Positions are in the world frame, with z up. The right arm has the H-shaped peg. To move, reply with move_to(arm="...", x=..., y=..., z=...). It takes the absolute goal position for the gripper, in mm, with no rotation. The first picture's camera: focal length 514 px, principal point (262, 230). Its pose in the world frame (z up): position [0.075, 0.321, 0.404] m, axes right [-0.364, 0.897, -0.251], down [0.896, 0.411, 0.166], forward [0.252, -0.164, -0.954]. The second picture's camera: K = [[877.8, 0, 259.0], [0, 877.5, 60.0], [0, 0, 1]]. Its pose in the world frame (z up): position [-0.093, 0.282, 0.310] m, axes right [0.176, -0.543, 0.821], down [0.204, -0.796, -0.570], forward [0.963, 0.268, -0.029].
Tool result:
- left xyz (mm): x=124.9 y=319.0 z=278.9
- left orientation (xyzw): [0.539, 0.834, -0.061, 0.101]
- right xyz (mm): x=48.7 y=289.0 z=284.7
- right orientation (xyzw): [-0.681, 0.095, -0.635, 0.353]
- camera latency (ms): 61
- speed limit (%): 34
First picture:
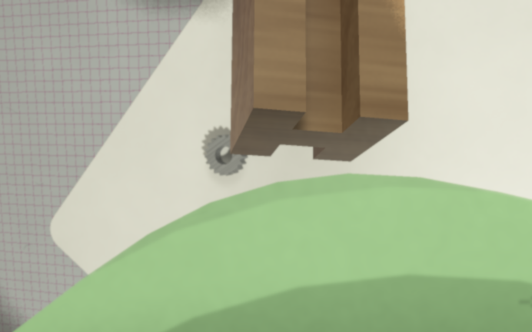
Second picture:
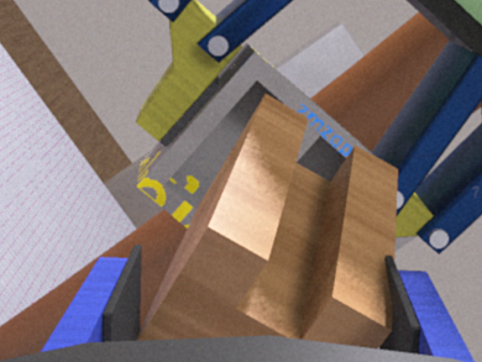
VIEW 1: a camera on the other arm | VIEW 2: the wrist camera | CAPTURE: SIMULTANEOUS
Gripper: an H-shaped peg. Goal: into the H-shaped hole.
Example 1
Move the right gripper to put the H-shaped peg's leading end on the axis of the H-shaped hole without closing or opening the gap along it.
move_to(arm="right", x=49.2, y=287.3, z=279.2)

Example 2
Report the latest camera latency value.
61 ms
